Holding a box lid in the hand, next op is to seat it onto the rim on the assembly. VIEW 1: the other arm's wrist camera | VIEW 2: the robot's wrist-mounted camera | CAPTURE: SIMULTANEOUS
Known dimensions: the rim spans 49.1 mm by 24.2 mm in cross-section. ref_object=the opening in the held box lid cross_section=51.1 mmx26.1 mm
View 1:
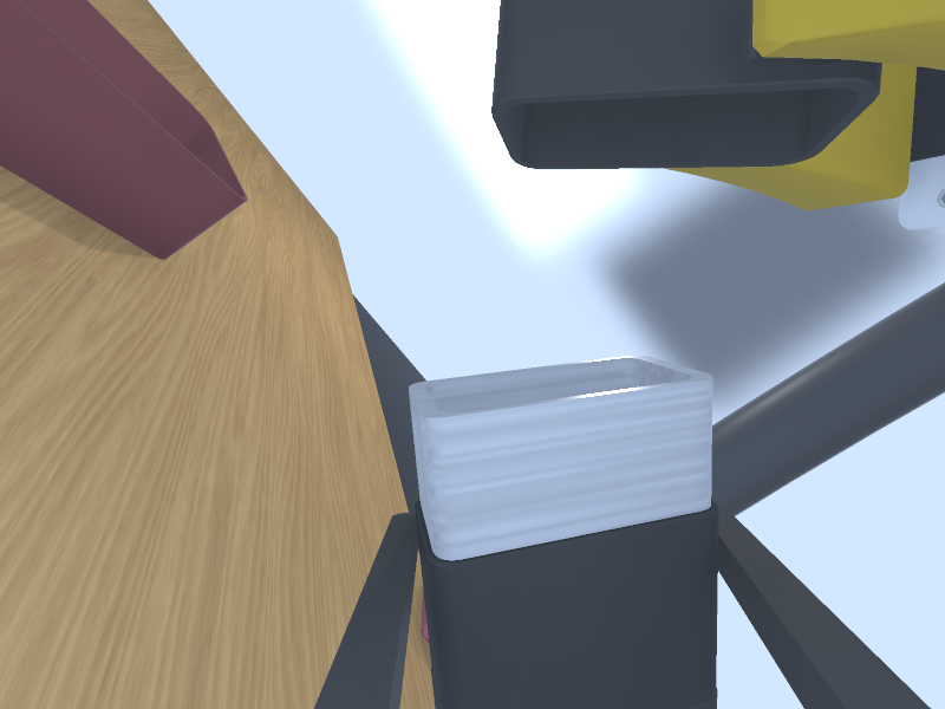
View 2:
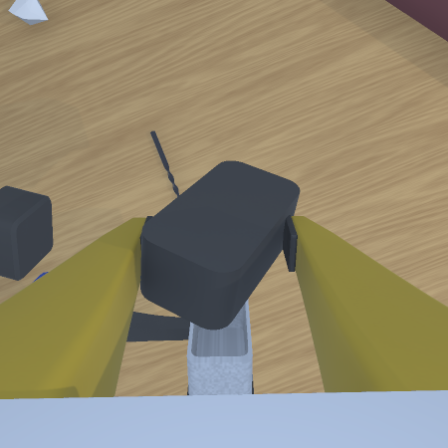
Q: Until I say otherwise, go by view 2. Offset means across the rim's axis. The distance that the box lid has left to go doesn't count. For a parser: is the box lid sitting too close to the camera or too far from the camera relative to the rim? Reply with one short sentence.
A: It is too close to the camera.

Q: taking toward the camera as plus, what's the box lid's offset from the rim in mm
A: +21.8 mm

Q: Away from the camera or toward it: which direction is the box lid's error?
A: Toward the camera.

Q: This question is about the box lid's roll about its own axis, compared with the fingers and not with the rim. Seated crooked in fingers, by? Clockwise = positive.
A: +29°

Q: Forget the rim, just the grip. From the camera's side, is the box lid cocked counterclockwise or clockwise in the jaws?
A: clockwise

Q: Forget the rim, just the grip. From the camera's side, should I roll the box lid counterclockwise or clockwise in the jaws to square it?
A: counterclockwise

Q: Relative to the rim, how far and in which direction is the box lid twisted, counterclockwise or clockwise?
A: It's twisted 27° clockwise.

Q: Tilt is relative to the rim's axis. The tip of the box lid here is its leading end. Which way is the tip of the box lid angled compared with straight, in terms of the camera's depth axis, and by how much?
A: Away from the camera, 11°

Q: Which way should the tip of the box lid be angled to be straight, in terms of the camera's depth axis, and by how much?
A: Toward the camera, 11°

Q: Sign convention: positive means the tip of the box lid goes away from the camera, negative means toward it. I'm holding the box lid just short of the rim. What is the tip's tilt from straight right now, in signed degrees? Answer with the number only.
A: 11

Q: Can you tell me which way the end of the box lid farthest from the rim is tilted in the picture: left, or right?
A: Right

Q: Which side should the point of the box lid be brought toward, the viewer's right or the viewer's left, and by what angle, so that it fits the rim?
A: The viewer's right, 7°

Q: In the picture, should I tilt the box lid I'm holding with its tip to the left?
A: No
